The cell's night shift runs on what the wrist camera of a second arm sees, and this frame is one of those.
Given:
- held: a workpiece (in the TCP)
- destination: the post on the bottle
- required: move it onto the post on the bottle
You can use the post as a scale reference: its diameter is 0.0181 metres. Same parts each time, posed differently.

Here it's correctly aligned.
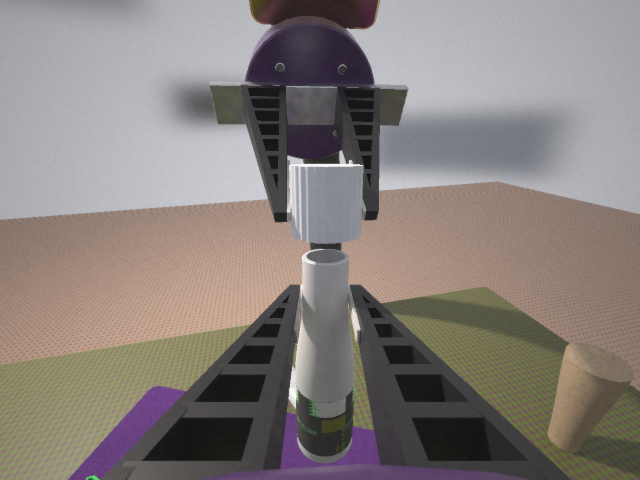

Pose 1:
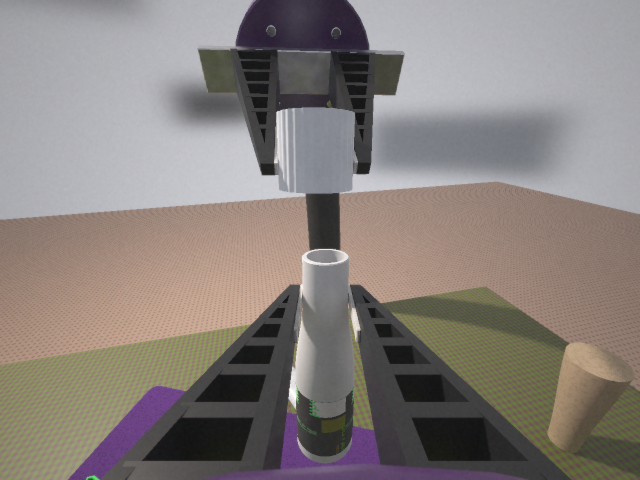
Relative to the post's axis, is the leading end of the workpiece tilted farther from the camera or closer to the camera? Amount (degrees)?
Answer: 1° closer
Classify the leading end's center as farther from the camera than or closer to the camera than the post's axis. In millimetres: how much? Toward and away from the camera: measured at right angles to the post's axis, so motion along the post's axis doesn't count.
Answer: 0.7 mm closer
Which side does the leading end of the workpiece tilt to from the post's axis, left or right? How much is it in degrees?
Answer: 0°
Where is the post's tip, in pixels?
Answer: (325, 255)
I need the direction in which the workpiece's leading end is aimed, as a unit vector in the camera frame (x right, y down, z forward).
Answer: [-0.01, 0.96, 0.28]
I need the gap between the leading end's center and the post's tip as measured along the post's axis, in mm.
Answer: 25.5

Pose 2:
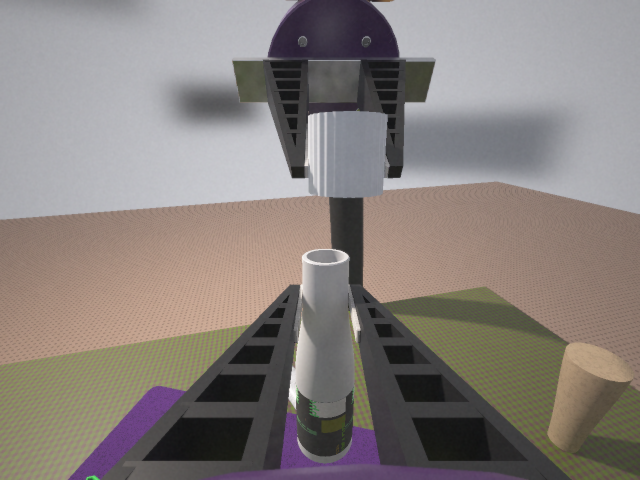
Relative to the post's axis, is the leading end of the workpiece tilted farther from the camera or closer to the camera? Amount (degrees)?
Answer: 0°
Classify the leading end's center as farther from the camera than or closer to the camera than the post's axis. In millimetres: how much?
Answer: 1.5 mm closer
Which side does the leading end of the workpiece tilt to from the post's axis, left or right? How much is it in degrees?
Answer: 0°
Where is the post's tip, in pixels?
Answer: (325, 255)
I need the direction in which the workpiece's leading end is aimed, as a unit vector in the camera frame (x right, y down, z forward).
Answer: [0.00, 0.96, 0.29]
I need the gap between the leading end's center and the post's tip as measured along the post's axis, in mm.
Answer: 24.5

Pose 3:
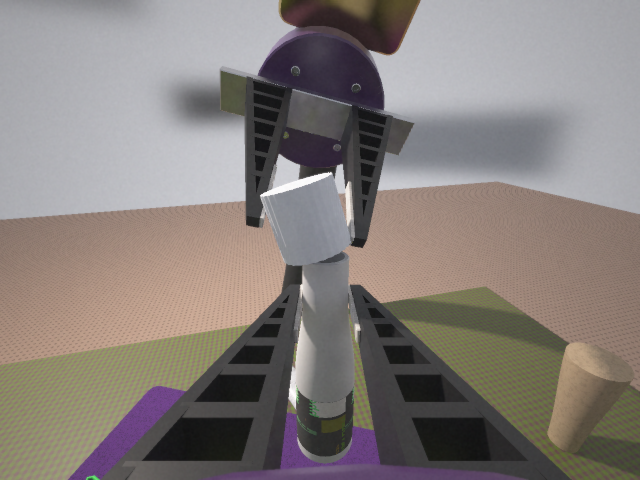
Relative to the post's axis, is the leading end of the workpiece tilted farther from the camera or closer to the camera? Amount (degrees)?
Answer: 1° farther
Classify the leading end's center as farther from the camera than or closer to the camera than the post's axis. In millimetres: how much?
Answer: 3.5 mm closer
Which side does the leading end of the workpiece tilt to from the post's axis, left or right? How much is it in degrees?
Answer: 17° right
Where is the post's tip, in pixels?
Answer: (325, 255)
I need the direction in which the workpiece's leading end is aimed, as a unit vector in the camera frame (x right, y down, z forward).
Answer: [0.29, 0.91, 0.29]
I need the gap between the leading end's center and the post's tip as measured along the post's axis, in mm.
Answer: 3.9
